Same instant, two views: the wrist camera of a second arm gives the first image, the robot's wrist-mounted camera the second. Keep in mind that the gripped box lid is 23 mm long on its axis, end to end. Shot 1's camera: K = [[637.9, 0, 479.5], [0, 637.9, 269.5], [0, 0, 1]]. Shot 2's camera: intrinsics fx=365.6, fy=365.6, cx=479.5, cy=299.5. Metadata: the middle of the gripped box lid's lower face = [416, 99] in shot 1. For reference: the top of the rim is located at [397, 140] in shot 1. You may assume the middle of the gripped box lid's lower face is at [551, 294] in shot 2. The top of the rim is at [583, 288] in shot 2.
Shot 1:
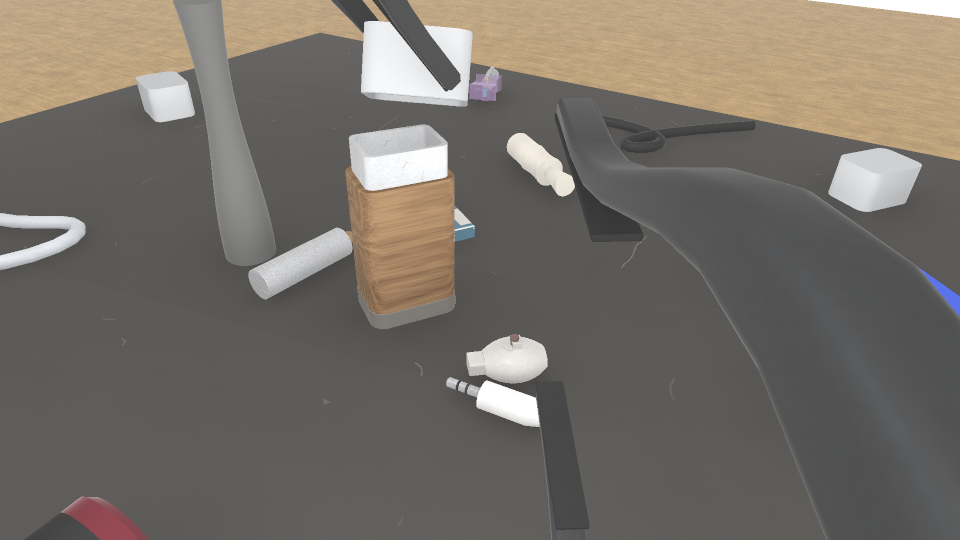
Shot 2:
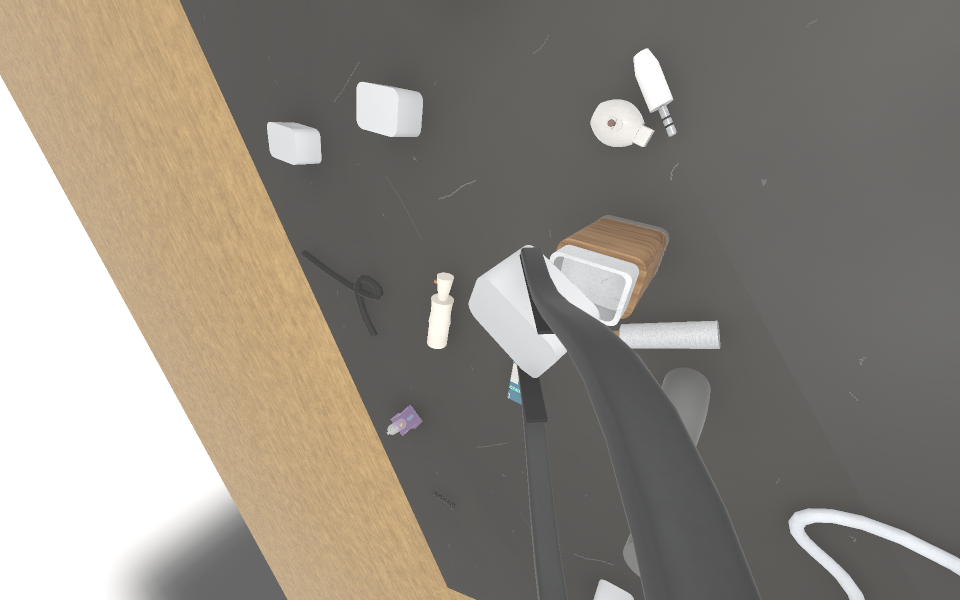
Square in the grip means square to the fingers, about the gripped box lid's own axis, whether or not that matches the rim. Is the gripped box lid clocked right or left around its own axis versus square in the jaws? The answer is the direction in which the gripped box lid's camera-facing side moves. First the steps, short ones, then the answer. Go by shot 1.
Across its leading end, its midline runs from [364, 95] to [467, 104]
Square in the fingers, that would run from [366, 93] to [462, 105]
So it's rolled about 25° left
So: left
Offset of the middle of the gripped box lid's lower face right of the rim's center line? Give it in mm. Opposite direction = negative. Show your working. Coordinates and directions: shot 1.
Leading end at [416, 99], rim at [397, 140]
Gap along the axis ≈ 14.0 mm
Pushed straight on, it lands at [417, 136]
Its miss has a component of 19.7 px right
Scale that way ≈ 2.73 px/mm
Offset = 19.7 / 2.73 = 7.2 mm
So: 7.2
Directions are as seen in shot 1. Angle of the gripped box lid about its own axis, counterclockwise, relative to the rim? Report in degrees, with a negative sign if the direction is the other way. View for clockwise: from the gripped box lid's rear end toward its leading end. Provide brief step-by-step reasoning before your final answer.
Across its leading end, its midline runs from [364, 95] to [467, 104]
Matched to the rim, that would run from [366, 93] to [462, 105]
So it's rolled about 25° clockwise
So: -25
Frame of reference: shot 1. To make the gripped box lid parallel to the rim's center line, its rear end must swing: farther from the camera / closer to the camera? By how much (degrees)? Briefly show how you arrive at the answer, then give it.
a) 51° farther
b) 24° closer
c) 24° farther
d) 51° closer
If it were straight, the gripped box lid would be seen about 71° from end-on
It's seen about 95° from end-on
Its rear end leans 95 - 71 = 24° farther from the camera, so its leading end points closer to the camera
So: b
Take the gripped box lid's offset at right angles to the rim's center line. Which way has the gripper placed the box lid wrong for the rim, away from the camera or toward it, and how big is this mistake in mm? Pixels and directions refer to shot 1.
Away from the camera, 2.9 mm.
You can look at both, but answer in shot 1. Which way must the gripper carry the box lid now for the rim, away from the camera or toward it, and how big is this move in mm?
Toward the camera, 2.9 mm.
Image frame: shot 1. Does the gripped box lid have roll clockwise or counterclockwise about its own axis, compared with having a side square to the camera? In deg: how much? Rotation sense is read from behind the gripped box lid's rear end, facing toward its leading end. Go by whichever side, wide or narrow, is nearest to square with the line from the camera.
clockwise, 4°
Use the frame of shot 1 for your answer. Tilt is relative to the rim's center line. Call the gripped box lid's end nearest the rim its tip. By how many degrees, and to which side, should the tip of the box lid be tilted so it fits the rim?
6° to the right
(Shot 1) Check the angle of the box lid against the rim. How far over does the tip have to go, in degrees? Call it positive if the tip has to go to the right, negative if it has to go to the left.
+6°
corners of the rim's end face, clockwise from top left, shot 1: [346, 135], [427, 123], [450, 144], [364, 158]
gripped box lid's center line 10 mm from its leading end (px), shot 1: [417, 70]
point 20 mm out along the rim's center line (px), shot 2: [564, 306]
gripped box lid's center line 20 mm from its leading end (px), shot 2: [513, 324]
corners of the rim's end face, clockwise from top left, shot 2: [551, 249], [634, 275], [615, 328], [540, 300]
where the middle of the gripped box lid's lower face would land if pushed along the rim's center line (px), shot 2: [564, 283]
